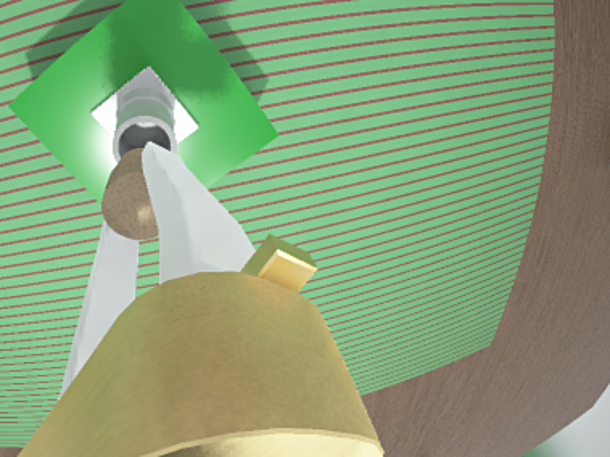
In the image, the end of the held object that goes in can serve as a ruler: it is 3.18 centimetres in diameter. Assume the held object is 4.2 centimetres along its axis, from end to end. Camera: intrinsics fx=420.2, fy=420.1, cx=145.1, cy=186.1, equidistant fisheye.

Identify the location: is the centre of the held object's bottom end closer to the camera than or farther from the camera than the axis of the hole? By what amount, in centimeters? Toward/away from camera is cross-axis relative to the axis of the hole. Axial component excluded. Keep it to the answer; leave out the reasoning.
closer, 0.08 cm
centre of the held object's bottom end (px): [140, 169]
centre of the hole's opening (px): [144, 147]
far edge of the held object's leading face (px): [140, 190]
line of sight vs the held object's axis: 23°
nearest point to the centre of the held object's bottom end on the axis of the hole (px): [144, 171]
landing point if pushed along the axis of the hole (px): [141, 146]
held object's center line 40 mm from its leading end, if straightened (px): [139, 205]
